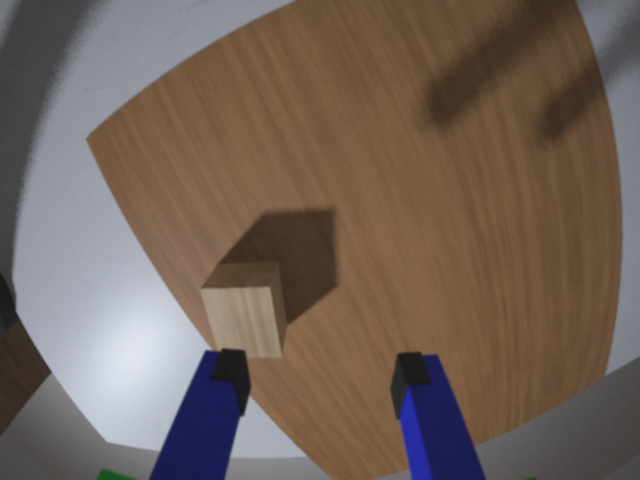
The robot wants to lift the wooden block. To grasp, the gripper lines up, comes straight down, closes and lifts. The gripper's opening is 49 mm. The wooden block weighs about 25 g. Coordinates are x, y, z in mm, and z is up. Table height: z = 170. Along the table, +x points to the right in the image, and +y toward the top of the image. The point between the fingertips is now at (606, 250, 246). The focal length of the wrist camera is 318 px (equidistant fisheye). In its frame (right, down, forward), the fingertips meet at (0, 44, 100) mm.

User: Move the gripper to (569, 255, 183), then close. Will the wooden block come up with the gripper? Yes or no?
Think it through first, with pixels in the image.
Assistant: Open fingertips: (204, 272) and (297, 275)
Their height above the table: 13 mm
Way in: clear.
The fingers overlap it by 15 mm from their tips.
Width at the pads: 34 mm
Once gripped, the pads press on it head-on.
Weight: about 25 g
Center of mass: (247, 310), 19 mm horizontally from the middle of where it's gripped
The pads can hold that.
Answer: Yes
